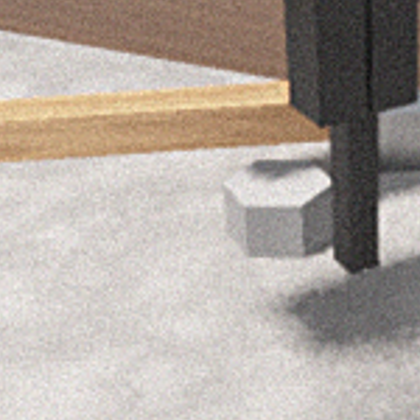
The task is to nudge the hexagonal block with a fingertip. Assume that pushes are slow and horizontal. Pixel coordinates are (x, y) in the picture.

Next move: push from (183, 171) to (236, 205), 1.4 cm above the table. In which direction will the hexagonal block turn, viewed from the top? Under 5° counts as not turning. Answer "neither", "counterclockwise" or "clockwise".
counterclockwise
